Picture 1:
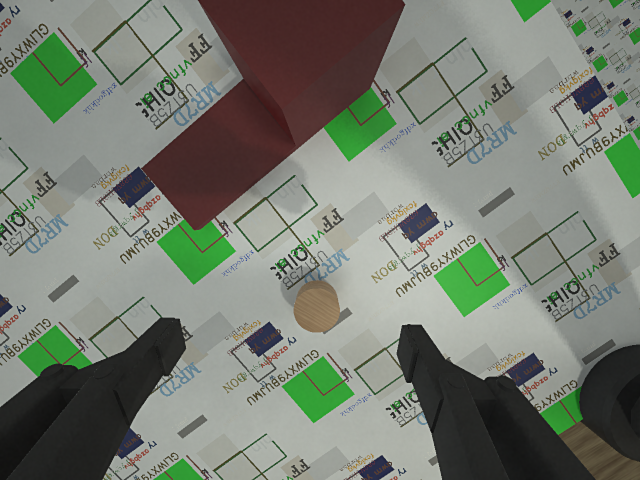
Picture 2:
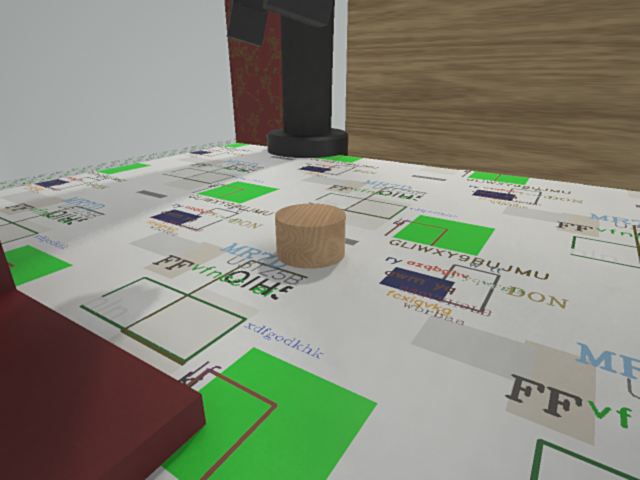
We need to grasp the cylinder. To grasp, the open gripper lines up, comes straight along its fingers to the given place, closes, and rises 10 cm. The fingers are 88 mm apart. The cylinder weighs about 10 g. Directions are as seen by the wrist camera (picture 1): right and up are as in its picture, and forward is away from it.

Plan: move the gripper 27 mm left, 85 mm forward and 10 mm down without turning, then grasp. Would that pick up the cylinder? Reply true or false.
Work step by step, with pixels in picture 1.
Open fingertips: (208, 304) and (326, 307)
Their height above the table: 12 mm
Way in: a finger hits the cylinder at (333, 326).
Answer: false
